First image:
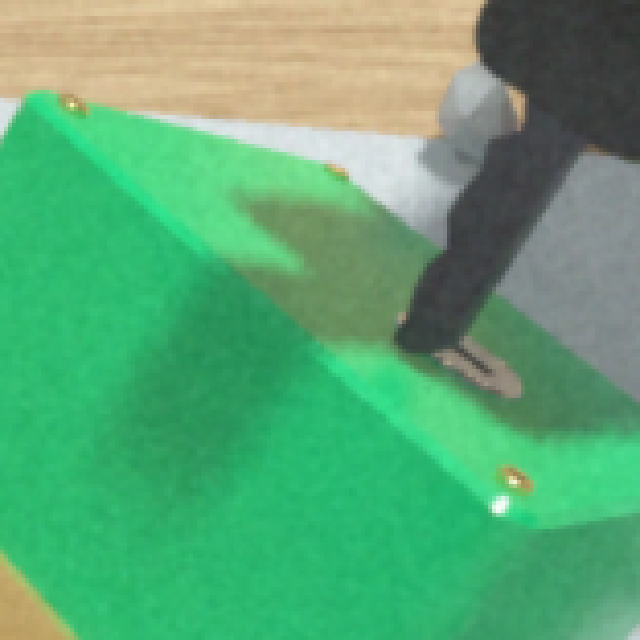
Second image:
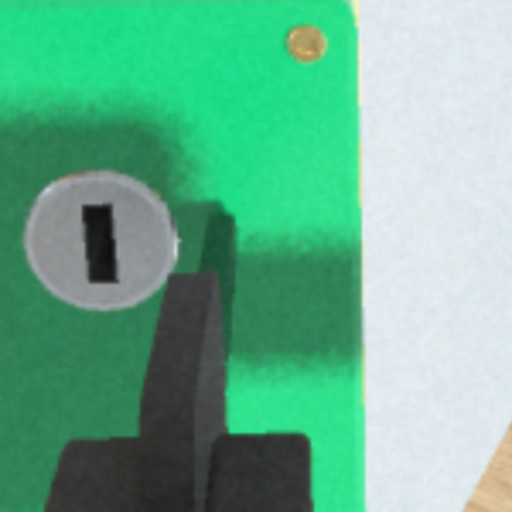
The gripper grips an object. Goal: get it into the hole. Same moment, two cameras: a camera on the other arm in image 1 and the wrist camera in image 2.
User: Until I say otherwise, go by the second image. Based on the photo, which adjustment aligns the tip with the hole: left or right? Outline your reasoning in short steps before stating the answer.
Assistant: Tip at [224, 239], hole at [100, 243]
Gap along the axis ≈ 0.2 mm
Pushed straight in, it lands at [225, 238]
Its miss has a component of 119.8 px right
Scale that way ≈ 9.1 px/mm
Offset = 119.8 / 9.1 = 13.2 mm
=> left
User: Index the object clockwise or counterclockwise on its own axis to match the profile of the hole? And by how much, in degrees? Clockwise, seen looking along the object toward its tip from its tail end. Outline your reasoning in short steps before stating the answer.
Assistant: Across its tip, its midline runs from [212, 239] to [237, 239]
Matched to the hole, that would run from [212, 239] to [237, 239]
So it's rolled about 0°
=> 0°
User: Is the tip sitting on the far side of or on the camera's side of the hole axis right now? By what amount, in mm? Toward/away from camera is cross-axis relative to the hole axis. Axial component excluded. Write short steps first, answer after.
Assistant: The second image: tip at [224, 239], hole at [100, 243]
The first image: tip at [406, 347], hole at [462, 352]
Let g be the gap along the axis, d the offset away from the second image's camera, and s the offset to the right in the second image
s ≈ 13.2 mm
In the second image it looks -4.7 mm out along the axis: 0.46 g + 0.88 d - 0.09 s = -4.7
In the first image it looks -2.9 mm out along the axis: 0.97 g + 0.16 d - 0.19 s = -2.9
Solving: g = 0.3 mm, d = -4.1 mm
=> camera's side, 4.1 mm
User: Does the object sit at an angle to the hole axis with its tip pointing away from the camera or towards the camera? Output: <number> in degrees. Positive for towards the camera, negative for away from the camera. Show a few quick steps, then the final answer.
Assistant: Tip at [224, 239]
30 mm back along its center line: [204, 387]
If it were straight, that would be at [203, 388]
The difference has a component of 1.0 px towards the camera
At about 10.03 px/mm, that's 1.0 / 10.03 = 0.1 mm
Its tail end leans asin(0.1 / 30) = 0° that way
=> 0
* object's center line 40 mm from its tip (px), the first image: [605, 32]
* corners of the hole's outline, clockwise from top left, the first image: [425, 327], [439, 328], [498, 376], [485, 376]
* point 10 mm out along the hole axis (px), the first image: [508, 280]
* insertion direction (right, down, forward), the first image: [-0.51, 0.84, 0.17]
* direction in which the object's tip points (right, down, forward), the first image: [-0.51, 0.84, 0.17]
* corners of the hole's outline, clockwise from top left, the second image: [81, 204], [112, 203], [118, 282], [88, 283]
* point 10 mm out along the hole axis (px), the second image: [84, 286]
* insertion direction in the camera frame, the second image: [-0.03, -0.30, 0.95]
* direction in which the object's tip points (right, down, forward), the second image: [-0.03, -0.30, 0.95]
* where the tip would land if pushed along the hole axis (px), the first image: [405, 349]
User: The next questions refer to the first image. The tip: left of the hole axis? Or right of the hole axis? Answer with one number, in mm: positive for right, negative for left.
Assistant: -5.5
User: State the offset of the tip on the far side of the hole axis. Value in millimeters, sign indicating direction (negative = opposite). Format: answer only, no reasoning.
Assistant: -12.6
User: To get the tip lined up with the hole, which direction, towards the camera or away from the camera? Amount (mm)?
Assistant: away, 12.6 mm
